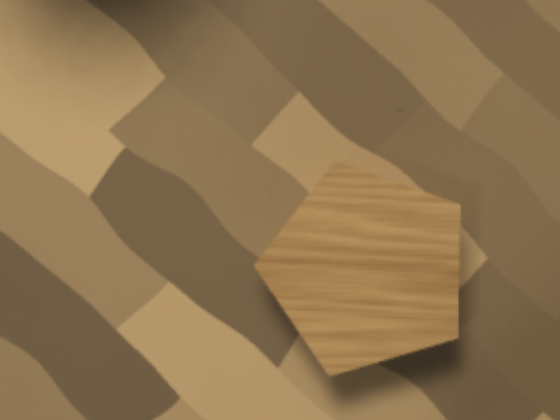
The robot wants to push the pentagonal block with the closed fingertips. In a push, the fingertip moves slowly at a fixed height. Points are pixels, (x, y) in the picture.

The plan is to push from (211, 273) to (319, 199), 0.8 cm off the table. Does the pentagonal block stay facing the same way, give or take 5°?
No.
